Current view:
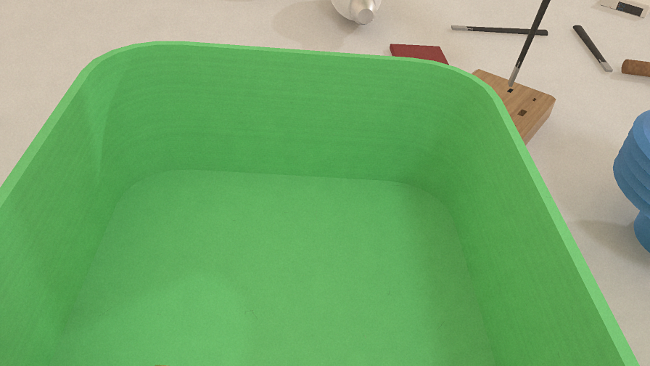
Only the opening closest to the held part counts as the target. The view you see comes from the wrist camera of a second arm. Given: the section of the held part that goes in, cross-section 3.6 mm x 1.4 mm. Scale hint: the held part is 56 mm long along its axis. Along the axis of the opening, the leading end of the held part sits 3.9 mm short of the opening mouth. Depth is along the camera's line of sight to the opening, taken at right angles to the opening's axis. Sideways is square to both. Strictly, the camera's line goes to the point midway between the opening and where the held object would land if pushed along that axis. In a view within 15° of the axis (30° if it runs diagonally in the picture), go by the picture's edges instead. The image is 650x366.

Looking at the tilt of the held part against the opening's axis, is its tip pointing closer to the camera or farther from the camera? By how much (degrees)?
Closer, 3°
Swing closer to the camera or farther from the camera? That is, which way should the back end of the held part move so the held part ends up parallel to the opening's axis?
Closer
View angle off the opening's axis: 64°
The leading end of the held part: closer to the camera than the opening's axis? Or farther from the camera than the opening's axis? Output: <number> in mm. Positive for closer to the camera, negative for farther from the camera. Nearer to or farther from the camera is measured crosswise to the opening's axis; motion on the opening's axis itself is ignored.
2.9
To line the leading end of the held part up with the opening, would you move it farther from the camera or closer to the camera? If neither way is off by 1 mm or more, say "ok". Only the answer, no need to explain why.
Farther
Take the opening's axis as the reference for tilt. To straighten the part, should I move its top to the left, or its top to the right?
Top to the left
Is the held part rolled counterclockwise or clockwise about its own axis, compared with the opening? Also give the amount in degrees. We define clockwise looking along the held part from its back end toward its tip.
Unclear from this view: somewhere between 6° counterclockwise and 59° counterclockwise. I'd look again from closer, or from another side.
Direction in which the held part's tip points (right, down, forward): [-0.18, 0.77, 0.61]
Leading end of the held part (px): (509,84)
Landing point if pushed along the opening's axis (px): (507,92)
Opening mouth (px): (510,90)
